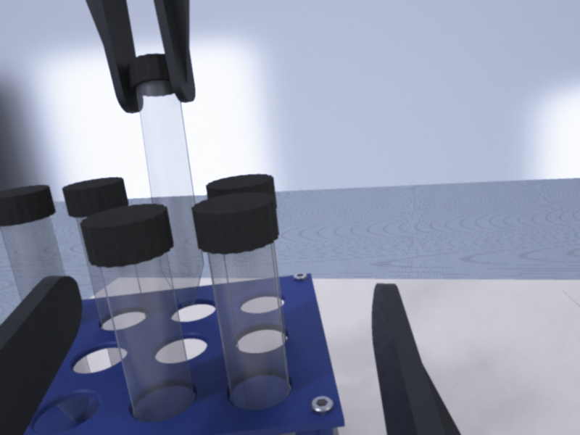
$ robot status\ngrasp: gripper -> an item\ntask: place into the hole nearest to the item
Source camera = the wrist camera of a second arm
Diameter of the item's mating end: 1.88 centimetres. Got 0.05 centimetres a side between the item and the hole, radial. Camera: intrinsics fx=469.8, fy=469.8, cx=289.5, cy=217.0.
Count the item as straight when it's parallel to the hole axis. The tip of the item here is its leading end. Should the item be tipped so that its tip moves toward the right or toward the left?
Its tip should move toward the right.

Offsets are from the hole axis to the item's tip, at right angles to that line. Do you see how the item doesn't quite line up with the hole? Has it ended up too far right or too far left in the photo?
It's ended up too far left.

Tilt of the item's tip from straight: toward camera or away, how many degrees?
Toward, 19°

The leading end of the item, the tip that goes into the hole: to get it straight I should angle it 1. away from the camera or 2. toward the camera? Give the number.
1

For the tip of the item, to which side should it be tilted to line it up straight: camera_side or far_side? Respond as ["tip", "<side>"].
["tip", "far_side"]
